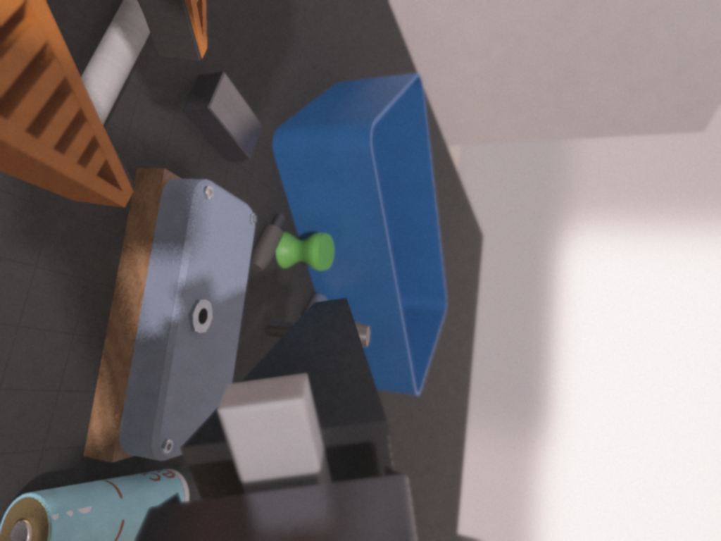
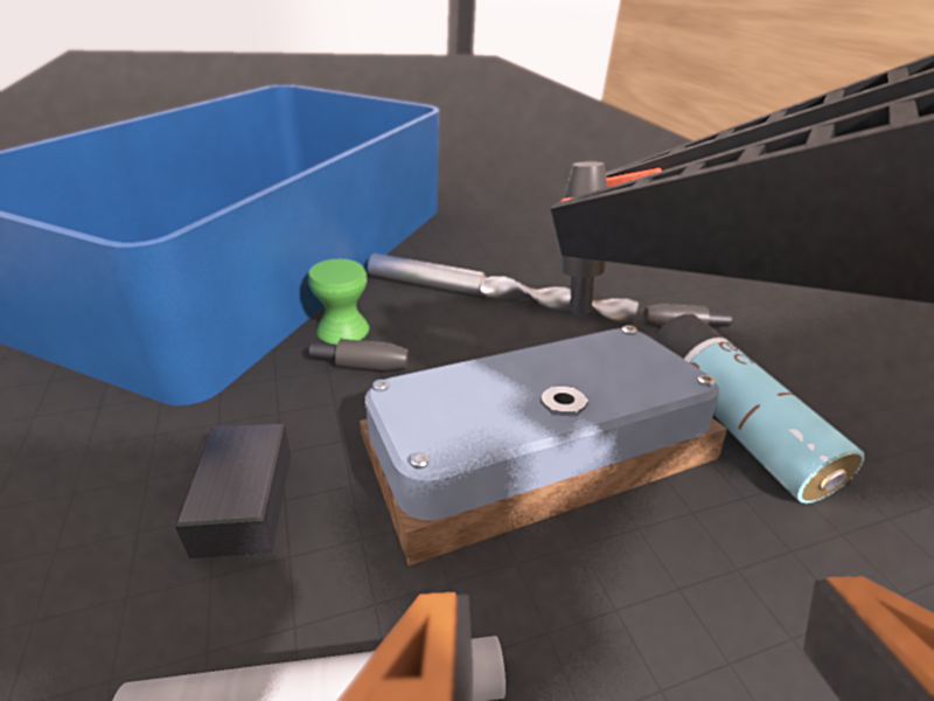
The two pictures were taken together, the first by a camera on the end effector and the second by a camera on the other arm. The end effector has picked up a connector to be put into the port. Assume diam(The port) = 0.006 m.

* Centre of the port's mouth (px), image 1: (202, 316)
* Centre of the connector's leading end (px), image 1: (267, 328)
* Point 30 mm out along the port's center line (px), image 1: (280, 324)
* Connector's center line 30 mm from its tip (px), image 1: (352, 334)
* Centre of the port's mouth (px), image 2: (564, 398)
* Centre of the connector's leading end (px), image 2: (580, 312)
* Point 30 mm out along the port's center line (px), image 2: (574, 297)
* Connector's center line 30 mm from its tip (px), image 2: (587, 188)
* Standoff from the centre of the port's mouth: 26 mm
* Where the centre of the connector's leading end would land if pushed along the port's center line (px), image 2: (570, 398)
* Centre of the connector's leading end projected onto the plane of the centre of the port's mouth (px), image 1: (201, 321)
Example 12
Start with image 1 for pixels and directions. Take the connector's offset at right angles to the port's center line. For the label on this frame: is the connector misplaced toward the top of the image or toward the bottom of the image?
Bottom
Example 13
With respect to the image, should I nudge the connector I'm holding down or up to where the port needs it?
up
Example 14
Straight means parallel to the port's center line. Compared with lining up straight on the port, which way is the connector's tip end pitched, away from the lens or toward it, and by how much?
Toward the lens, 2.9°
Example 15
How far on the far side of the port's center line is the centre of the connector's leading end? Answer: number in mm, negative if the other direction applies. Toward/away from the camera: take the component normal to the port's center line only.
-1
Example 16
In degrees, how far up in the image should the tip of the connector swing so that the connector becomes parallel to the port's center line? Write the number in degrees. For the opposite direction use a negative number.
1.8
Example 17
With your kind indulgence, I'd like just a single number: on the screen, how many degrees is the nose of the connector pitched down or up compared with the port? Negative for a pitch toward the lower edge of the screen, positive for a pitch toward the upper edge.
-1.8°
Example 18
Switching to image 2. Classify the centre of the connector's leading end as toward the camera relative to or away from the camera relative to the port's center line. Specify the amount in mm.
Away, 1 mm
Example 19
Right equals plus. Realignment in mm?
-2 mm
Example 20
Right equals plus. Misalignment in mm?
2 mm
